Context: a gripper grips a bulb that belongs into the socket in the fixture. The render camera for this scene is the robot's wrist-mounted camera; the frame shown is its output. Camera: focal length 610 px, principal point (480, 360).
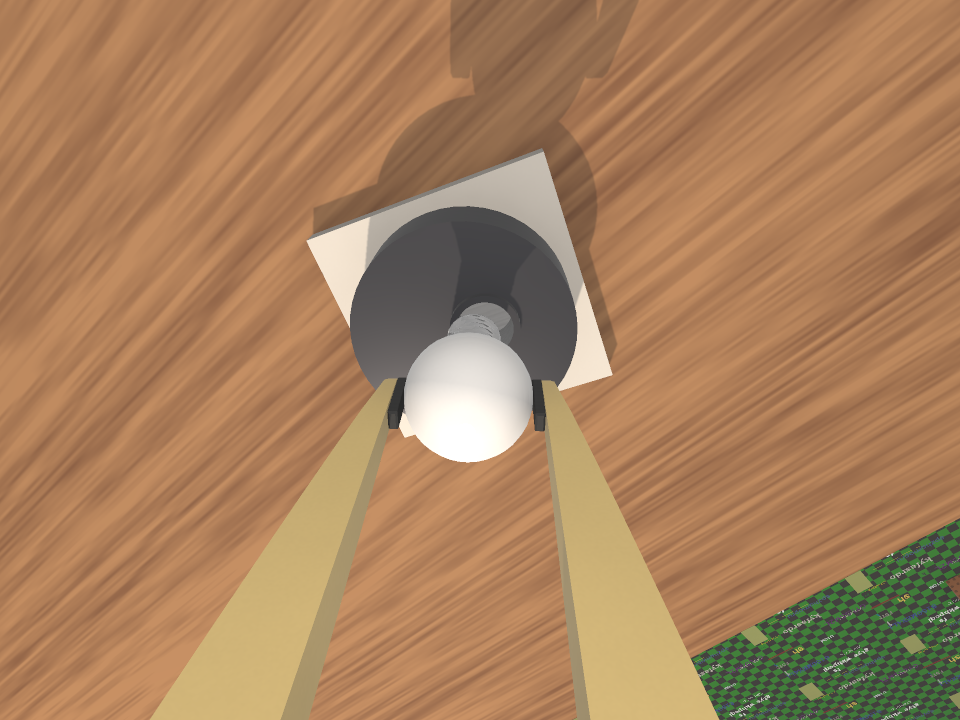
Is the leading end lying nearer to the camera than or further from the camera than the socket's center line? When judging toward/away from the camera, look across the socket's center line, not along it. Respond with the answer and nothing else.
further
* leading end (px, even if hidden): (473, 337)
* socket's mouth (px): (484, 329)
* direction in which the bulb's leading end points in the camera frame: [0.03, -0.44, 0.90]
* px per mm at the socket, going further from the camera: 2.9
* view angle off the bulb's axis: 24 degrees
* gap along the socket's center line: 2 mm
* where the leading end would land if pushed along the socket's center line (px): (474, 335)
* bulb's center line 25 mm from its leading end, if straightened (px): (470, 375)
